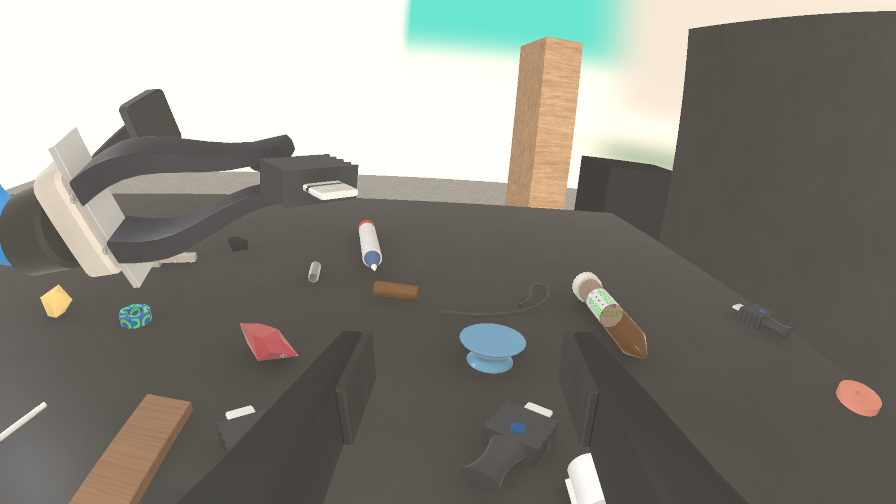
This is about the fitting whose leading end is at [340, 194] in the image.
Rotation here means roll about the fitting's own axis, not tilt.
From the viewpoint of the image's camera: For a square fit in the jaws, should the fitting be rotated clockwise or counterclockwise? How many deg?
counterclockwise, 24°
